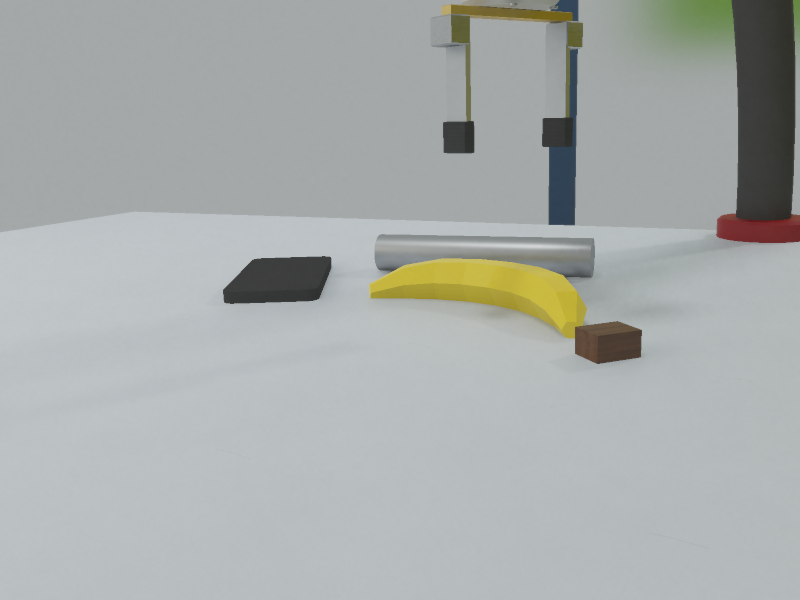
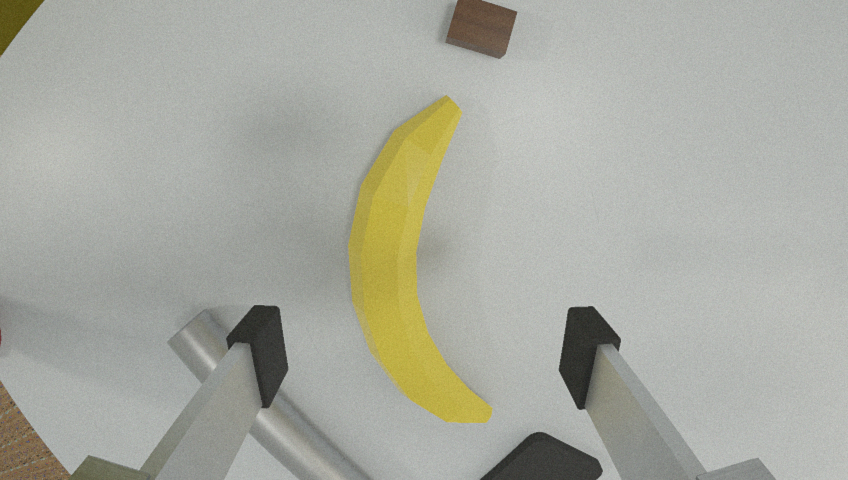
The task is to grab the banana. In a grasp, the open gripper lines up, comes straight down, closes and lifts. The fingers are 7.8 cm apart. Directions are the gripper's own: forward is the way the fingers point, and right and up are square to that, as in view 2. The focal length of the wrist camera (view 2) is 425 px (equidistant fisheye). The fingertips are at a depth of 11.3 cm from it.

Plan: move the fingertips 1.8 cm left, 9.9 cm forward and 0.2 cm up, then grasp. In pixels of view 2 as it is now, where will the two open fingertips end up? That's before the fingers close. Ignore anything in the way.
(310, 238) and (467, 238)

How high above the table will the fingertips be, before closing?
1.0 cm

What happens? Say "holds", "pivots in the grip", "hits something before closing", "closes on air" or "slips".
holds

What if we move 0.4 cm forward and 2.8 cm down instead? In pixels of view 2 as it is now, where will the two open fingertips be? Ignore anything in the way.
(301, 407) and (545, 408)

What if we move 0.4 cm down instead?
(286, 351) and (560, 352)

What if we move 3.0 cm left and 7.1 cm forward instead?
(269, 259) and (445, 261)

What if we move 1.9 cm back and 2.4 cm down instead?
(279, 448) and (567, 450)

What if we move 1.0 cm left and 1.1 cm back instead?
(238, 357) and (538, 363)

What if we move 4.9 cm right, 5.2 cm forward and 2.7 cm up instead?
(451, 207) and (642, 211)

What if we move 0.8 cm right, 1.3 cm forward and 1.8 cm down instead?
(327, 369) and (566, 367)
